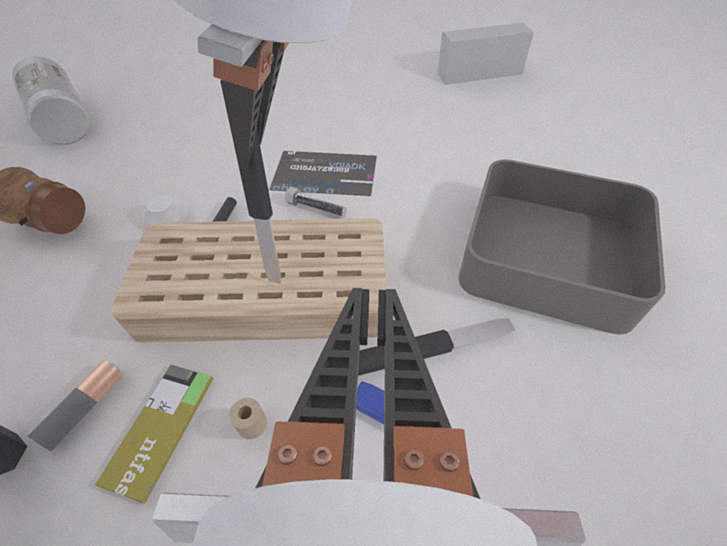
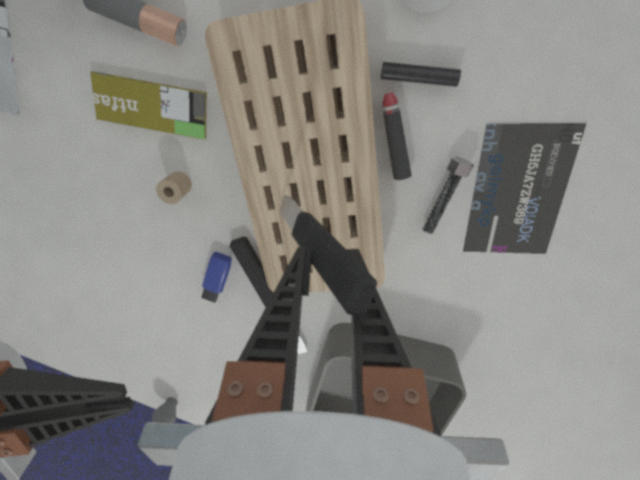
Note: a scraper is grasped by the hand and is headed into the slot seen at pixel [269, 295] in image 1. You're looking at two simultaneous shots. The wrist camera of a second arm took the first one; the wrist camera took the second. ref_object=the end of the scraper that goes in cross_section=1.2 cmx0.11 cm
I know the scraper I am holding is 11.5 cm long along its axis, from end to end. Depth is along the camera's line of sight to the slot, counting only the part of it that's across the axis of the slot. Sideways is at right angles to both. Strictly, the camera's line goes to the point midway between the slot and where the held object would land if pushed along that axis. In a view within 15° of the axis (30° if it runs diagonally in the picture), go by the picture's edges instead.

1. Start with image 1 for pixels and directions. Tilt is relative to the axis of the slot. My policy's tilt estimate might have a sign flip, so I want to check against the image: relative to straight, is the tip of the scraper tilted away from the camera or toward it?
The tip is tilted toward the camera.
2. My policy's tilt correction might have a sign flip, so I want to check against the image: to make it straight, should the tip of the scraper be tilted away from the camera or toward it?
The tip should be tilted away from the camera.
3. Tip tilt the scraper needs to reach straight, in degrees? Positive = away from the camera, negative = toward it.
+24°
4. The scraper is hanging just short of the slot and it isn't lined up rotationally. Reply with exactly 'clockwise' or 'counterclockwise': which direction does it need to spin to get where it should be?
counterclockwise
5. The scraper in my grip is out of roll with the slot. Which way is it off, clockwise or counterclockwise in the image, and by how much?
Clockwise, by 30°.
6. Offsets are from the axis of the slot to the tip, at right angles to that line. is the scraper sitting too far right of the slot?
yes
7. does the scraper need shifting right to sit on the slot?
no
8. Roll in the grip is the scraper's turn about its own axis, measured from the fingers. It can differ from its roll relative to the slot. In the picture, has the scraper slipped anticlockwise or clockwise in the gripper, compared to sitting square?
clockwise
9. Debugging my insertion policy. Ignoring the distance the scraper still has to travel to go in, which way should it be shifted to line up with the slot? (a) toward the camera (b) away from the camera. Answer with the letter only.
a
